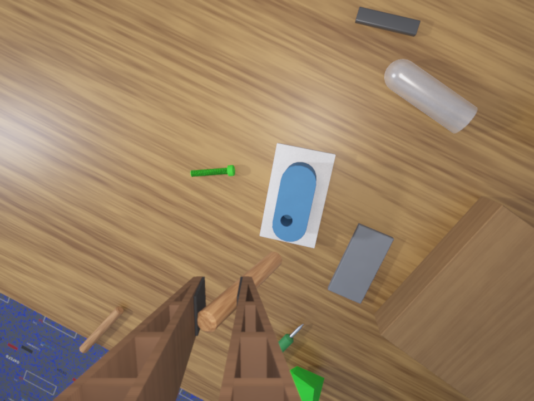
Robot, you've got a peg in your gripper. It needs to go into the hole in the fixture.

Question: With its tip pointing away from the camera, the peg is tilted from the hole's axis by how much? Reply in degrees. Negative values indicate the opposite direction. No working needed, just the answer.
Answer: -6
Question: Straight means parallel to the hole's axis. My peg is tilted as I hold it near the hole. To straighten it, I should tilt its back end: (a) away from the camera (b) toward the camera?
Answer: b
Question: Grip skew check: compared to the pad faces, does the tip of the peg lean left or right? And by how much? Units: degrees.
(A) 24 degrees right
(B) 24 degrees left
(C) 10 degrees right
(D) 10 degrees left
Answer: A
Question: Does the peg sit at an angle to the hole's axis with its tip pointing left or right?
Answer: Right
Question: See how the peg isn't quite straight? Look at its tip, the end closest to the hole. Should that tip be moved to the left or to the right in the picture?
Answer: Left
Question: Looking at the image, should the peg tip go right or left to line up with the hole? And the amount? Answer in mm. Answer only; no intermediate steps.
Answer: Left, 1 mm
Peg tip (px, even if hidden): (275, 258)
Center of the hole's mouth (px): (286, 220)
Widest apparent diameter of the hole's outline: 12 px
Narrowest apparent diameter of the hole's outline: 12 px
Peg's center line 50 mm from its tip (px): (226, 303)
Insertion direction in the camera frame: [0.14, -0.20, 0.97]
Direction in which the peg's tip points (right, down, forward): [0.41, -0.20, 0.89]
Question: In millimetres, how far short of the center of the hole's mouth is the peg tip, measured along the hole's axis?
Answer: Can't tell exactly at this size: roughly 57 to 83 mm. A closer look would help.
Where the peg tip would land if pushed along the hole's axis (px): (287, 221)
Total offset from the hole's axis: 1 mm
